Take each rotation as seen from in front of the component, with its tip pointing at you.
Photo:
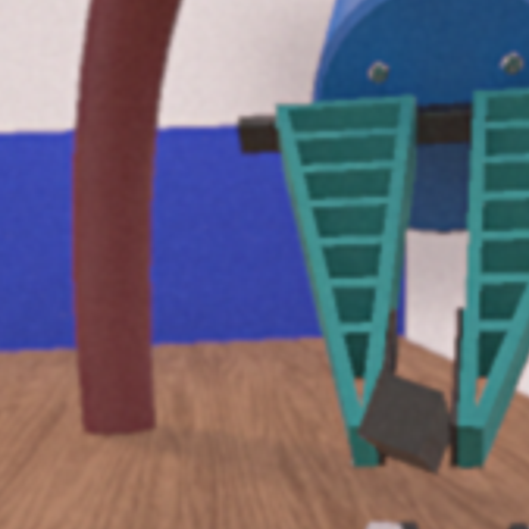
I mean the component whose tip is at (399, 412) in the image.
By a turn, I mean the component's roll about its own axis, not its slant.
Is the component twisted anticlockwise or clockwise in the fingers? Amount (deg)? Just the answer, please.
19° clockwise
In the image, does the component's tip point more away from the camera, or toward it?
toward
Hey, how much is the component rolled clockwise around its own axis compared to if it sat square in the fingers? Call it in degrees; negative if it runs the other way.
+19
